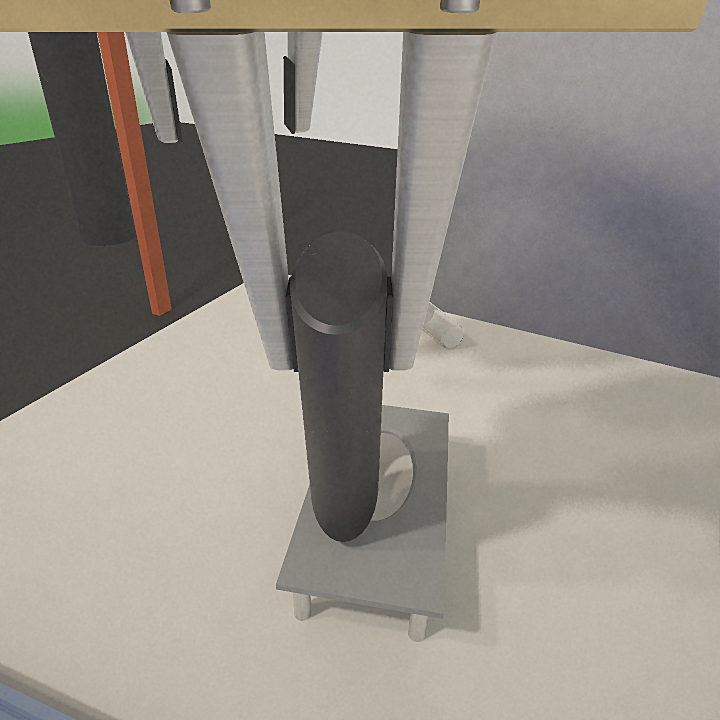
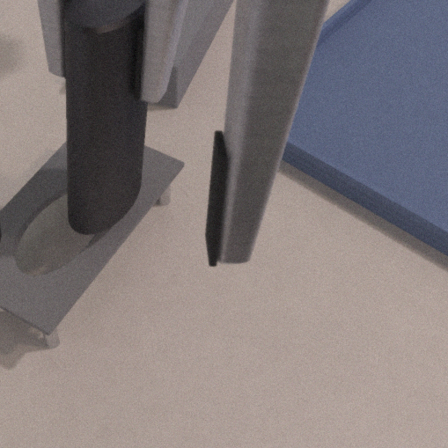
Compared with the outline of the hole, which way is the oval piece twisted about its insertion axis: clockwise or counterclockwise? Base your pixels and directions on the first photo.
It's twisted counterclockwise.
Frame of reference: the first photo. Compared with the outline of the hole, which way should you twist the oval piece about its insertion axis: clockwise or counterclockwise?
Twist it clockwise.
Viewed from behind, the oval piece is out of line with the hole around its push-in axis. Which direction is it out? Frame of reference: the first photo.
Counterclockwise
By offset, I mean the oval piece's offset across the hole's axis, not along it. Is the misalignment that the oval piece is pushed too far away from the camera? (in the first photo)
No
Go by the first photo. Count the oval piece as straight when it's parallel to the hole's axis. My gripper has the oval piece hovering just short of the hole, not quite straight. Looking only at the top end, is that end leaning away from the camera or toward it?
Toward the camera.
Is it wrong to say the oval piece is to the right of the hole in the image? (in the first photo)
Yes
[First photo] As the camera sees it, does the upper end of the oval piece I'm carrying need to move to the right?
Yes
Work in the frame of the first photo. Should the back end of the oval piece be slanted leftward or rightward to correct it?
It should be slanted rightward.
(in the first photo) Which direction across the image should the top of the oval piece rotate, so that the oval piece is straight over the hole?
Right
